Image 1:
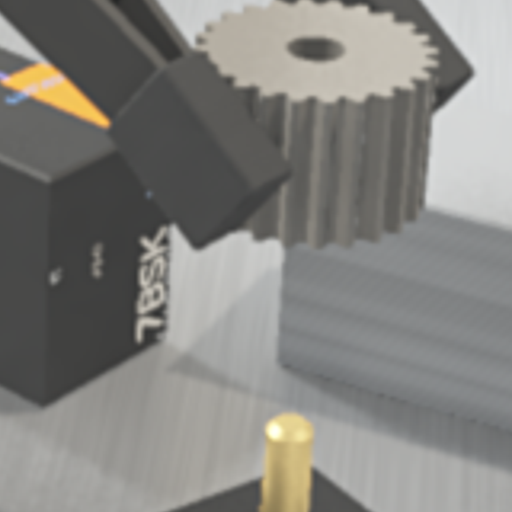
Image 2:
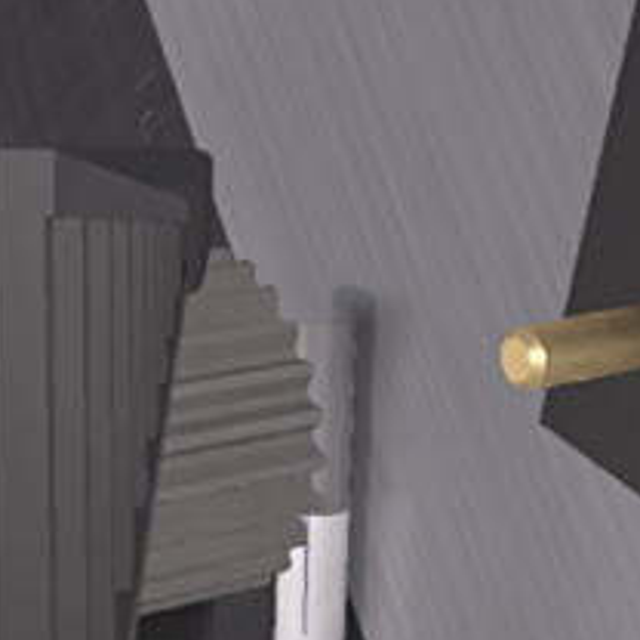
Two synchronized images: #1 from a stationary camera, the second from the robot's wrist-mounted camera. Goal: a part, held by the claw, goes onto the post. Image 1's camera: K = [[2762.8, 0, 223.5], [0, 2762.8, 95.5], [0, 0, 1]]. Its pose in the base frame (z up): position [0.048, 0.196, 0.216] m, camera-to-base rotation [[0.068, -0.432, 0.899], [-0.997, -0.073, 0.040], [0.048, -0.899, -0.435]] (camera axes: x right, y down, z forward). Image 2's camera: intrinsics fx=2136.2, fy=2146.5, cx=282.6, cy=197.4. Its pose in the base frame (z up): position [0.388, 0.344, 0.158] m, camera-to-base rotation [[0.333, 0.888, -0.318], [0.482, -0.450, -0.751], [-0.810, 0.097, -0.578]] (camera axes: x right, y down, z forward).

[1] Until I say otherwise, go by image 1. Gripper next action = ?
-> It's lined up and straight, so slide it straight on.
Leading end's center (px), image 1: (306, 191)
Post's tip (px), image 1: (290, 422)
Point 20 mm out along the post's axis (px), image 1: (300, 285)
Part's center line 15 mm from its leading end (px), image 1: (314, 80)
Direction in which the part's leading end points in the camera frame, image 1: [-0.05, 0.90, 0.44]
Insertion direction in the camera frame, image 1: [-0.05, 0.90, 0.44]
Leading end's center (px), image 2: (222, 415)
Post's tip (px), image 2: (515, 360)
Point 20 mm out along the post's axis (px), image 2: (344, 392)
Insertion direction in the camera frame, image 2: [0.81, -0.10, 0.58]
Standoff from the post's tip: 33.0 mm
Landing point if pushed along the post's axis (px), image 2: (515, 359)
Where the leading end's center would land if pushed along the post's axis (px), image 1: (290, 422)
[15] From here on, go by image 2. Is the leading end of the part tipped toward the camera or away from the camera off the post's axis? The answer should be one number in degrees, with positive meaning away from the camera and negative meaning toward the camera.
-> 0
